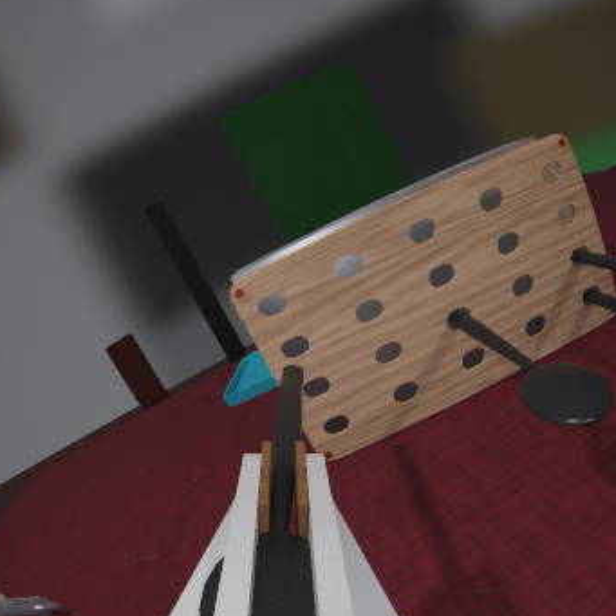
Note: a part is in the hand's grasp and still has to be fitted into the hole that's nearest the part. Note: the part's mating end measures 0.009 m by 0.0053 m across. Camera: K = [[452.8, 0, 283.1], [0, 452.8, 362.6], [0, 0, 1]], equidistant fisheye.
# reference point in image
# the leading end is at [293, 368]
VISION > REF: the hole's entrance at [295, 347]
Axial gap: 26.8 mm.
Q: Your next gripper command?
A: Turn the part 27° counterclockwise, as seen from its back end. Then push it straight in.
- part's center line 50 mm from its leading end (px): [289, 413]
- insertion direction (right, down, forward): [0.01, -0.31, 0.95]
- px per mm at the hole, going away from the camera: 1.9
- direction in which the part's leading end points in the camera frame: [0.05, -0.29, 0.95]
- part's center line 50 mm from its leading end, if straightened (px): [294, 415]
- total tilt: 2°
